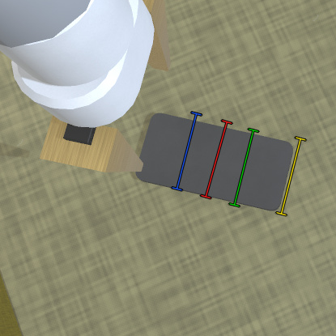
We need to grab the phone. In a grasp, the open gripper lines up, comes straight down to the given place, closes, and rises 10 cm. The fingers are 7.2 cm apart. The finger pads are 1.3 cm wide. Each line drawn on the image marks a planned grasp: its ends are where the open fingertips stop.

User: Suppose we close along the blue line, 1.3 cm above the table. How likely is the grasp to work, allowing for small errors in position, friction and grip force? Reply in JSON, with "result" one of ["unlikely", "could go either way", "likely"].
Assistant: {"result": "unlikely"}
